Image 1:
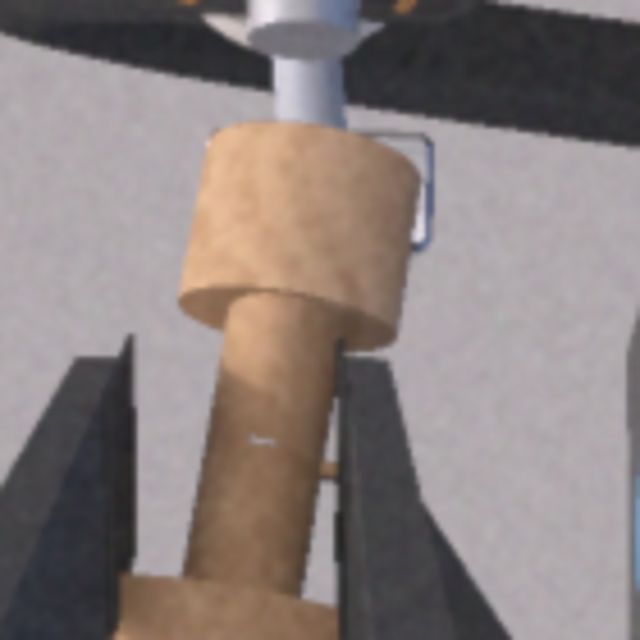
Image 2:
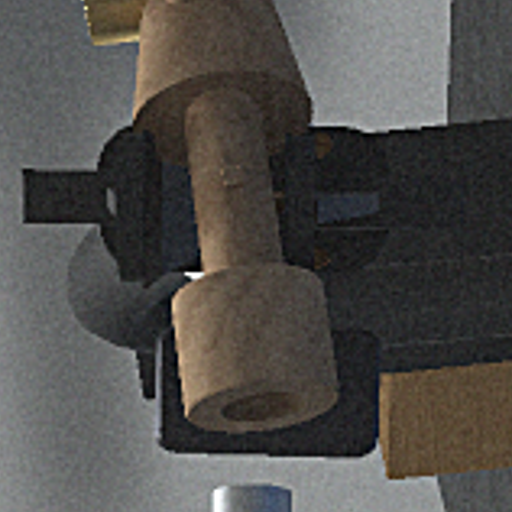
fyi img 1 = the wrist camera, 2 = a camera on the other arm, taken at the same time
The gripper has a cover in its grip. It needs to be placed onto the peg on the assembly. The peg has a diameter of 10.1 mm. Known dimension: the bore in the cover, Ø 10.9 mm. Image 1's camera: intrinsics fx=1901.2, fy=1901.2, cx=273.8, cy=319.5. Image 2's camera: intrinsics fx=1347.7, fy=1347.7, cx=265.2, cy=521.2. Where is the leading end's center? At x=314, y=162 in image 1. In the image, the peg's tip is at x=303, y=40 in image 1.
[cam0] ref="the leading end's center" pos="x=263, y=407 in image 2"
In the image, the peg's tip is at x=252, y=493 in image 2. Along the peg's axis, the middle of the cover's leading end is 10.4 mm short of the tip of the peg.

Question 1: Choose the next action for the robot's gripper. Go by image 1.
Swing the cover's back end 7° right and 2° to the far side, pivoting on its leading end. Shift the cover 1 mm left and 3 mm to the near side. Then guide it straight on.
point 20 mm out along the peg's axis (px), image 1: x=295, y=254
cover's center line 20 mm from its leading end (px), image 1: x=278, y=373
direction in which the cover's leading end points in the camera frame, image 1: [0.17, -0.95, 0.26]
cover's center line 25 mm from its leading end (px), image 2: x=237, y=227
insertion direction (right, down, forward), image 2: [0.00, 0.98, -0.20]
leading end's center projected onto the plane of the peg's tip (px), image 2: x=263, y=487
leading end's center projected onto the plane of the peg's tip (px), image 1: x=318, y=53
